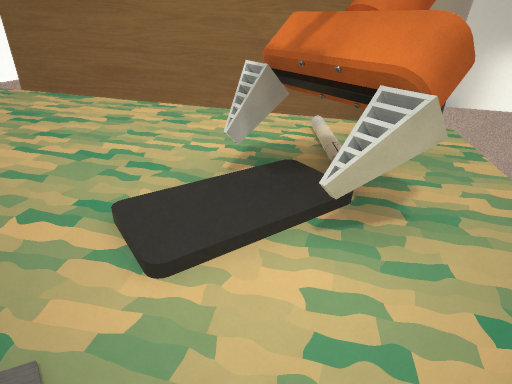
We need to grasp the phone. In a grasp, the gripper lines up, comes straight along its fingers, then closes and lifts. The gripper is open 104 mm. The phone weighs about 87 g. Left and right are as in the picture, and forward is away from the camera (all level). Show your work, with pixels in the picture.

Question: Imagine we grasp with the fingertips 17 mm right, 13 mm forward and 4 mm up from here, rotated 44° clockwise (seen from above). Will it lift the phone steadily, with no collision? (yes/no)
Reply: Open fingertips: (288, 177) and (298, 128)
Their height above the table: 36 mm
Way in: clear.
Between the pads: nothing. They close 30 mm short of it.
Answer: no
